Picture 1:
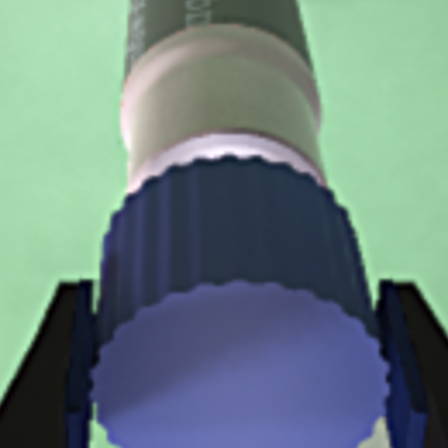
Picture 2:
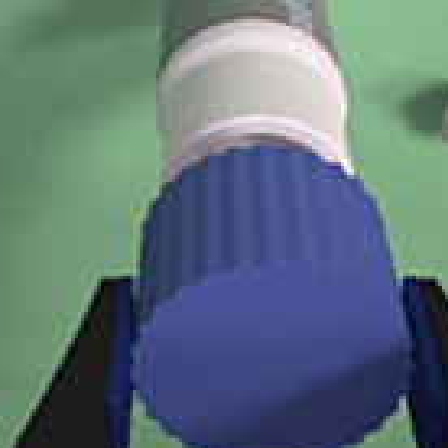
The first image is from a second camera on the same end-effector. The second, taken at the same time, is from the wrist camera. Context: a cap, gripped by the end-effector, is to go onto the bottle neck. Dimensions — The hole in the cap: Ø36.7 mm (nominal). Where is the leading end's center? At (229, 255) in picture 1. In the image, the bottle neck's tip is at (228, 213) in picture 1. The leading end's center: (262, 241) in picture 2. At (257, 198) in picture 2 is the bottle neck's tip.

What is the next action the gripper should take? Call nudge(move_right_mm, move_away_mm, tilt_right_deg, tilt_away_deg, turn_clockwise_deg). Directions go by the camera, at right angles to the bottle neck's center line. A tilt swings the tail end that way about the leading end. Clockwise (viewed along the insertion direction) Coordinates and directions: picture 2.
nudge(-0.3, -0.5, 0, 0, 0)
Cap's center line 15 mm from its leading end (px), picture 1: (235, 341)
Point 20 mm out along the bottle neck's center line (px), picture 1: (236, 318)
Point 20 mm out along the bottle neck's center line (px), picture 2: (264, 295)
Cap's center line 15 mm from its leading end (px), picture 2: (268, 322)
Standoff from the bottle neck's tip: 9 mm
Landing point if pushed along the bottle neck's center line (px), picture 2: (259, 200)
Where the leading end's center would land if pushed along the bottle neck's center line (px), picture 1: (226, 211)
